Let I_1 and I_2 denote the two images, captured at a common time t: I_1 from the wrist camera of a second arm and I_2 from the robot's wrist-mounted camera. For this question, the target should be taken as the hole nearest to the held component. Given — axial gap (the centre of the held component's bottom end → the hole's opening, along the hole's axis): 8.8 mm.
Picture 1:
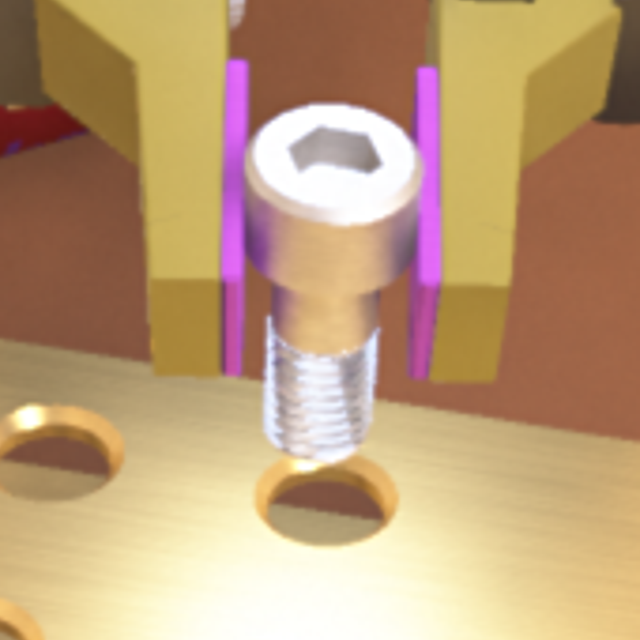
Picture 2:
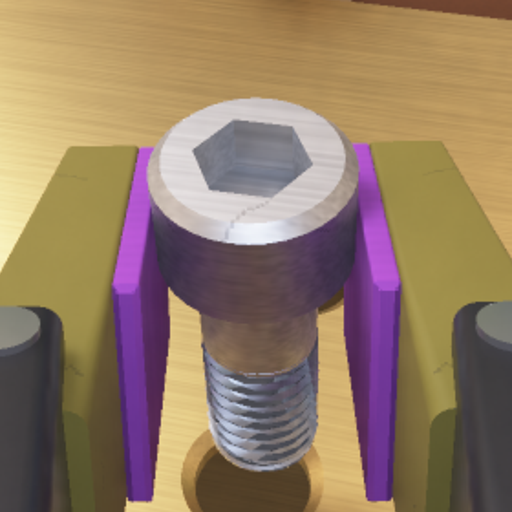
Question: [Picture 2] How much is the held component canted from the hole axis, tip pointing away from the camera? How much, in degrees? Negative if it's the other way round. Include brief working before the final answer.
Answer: Tip at [263, 428]
30 mm back along its center line: [253, 193]
If it were straight, that would be at [261, 210]
The difference has a component of 16.9 px farther from the camera
At about 9.99 px/mm, that's 16.9 / 9.99 = 1.7 mm
Its tail end leans asin(1.7 / 30) = 3° that way, so its tip points closer to the camera
=> -3
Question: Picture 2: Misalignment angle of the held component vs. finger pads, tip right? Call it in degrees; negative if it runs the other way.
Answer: +1
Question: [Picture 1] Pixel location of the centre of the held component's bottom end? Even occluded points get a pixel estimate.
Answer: [316, 429]
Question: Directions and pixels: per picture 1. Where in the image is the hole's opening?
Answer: [326, 497]
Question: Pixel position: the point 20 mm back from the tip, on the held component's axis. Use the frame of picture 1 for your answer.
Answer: [327, 272]
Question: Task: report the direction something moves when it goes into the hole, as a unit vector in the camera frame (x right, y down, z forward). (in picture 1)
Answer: [-0.12, 0.76, 0.63]
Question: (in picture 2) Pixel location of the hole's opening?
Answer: [252, 476]
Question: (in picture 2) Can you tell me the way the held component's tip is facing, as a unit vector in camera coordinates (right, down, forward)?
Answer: [0.06, 0.73, 0.68]
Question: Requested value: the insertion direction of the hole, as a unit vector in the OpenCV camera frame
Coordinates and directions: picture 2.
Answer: [0.04, 0.69, 0.72]
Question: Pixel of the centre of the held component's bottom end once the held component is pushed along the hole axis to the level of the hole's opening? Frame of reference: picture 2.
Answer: [264, 476]
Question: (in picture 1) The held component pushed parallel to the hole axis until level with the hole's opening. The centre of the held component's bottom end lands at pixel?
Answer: [314, 497]
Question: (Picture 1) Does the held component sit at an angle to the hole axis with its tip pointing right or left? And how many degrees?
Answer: 1° left
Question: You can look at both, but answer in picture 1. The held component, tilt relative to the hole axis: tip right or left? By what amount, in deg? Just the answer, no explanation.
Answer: 1° left
